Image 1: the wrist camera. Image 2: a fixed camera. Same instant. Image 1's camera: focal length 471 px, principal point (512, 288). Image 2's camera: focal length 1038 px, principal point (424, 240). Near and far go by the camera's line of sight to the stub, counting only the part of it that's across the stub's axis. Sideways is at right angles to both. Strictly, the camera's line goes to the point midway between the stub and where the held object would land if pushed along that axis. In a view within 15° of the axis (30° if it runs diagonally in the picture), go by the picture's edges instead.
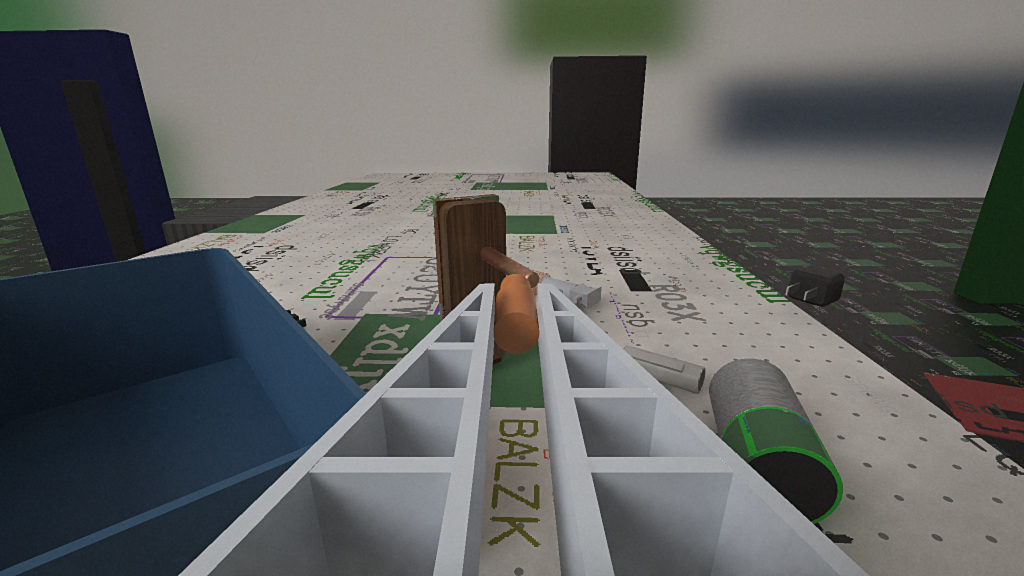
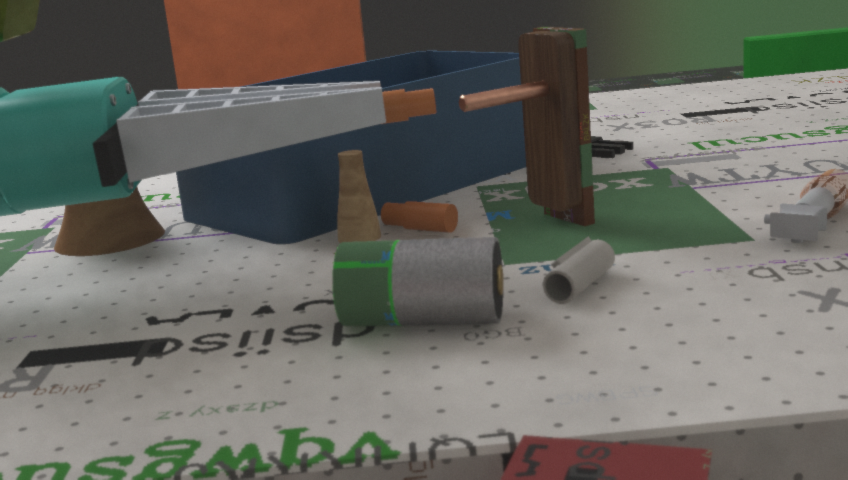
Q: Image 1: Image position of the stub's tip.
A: (532, 281)

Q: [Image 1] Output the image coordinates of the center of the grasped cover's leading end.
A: (515, 287)

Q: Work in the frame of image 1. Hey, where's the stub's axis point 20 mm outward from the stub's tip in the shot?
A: (558, 296)

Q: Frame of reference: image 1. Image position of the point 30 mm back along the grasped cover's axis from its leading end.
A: (516, 321)

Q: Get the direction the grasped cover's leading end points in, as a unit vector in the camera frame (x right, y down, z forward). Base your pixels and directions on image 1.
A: [0.00, -0.37, 0.93]

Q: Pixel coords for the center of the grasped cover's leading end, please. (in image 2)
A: (434, 101)

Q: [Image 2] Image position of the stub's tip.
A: (462, 104)

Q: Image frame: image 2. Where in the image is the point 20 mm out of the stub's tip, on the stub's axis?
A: (424, 111)

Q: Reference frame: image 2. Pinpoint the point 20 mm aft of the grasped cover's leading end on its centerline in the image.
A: (391, 106)

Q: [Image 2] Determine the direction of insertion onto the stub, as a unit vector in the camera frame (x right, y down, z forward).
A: [0.86, -0.22, 0.47]

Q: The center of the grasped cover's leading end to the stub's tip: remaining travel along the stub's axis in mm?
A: 7.5 mm

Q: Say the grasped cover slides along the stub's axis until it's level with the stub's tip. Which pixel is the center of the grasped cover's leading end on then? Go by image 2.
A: (448, 98)

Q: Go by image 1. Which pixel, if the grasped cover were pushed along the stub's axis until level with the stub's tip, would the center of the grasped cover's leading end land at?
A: (507, 281)

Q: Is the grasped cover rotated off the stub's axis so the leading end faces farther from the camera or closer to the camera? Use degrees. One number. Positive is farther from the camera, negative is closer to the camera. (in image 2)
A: -26

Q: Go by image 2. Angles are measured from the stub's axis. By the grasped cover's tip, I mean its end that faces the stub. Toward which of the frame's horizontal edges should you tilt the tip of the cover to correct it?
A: Toward the top edge

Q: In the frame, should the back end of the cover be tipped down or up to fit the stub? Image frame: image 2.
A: down

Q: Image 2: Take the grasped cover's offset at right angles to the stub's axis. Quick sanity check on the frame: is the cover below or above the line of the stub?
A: Above

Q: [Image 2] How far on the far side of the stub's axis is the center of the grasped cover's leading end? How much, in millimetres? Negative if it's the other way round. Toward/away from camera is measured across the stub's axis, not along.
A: +11.2

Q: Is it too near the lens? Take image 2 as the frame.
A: No
